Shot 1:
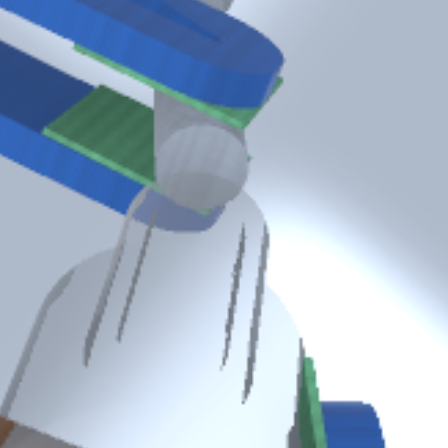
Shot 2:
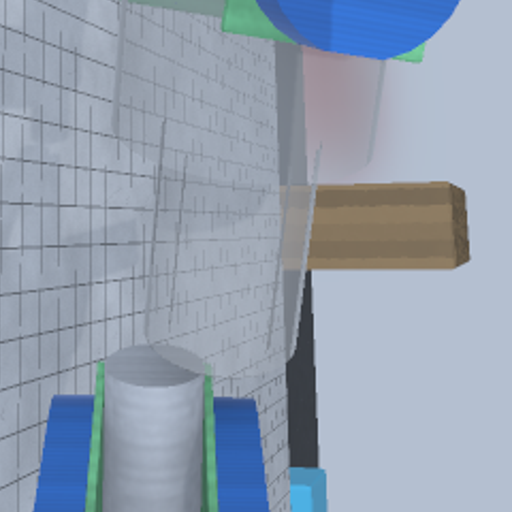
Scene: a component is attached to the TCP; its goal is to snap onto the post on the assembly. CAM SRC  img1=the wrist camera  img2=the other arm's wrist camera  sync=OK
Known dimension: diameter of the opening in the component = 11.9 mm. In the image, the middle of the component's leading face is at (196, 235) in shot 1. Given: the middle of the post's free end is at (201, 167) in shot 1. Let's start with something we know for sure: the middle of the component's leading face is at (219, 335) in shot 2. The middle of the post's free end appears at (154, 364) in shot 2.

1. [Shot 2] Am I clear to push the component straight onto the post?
Not yet. Tilt the component's tail end 4.0° left and 8.2° away from the camera, pivoting on its leading end. Shift the component 7.3 mm left and 2.1 mm towards the camera. Then push it straight on.
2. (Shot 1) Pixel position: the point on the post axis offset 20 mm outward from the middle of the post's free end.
(210, 256)
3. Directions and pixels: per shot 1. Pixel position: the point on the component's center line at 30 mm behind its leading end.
(160, 396)
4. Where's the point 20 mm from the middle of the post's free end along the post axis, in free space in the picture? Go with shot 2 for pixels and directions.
(157, 193)
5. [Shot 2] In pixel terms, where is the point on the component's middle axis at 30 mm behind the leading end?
(246, 88)
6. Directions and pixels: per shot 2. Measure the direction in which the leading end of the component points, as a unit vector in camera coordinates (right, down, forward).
[-0.09, 0.97, 0.24]
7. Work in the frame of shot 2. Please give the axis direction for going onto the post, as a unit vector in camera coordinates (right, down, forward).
[-0.02, 0.99, 0.10]
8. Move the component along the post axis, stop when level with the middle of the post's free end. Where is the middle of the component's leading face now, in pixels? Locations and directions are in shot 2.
(218, 358)
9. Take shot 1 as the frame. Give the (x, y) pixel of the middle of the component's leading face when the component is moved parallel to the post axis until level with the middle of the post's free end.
(195, 223)
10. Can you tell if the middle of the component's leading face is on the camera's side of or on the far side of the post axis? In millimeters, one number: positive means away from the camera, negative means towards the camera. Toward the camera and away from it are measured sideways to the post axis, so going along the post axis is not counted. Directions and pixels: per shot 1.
7.5
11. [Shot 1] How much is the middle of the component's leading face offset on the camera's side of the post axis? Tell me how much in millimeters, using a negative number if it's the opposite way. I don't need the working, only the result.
-7.5
